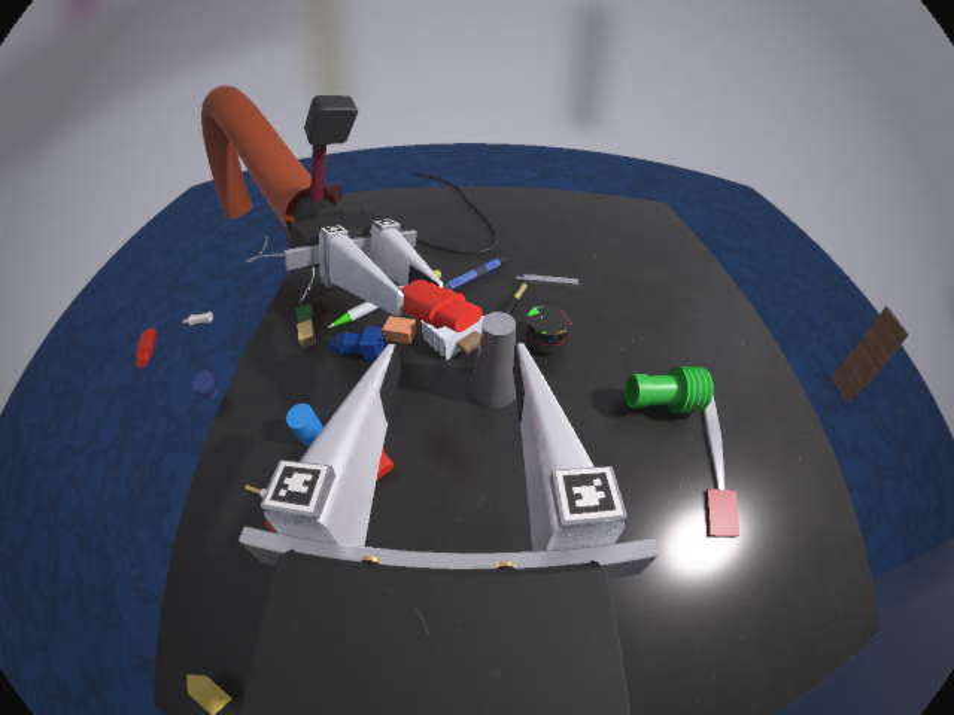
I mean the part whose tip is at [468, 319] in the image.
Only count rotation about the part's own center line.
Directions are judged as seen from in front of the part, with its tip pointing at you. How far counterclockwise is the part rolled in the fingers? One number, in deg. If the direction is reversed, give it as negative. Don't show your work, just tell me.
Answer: 15
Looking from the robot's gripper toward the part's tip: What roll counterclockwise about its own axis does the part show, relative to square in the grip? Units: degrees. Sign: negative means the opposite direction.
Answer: -15
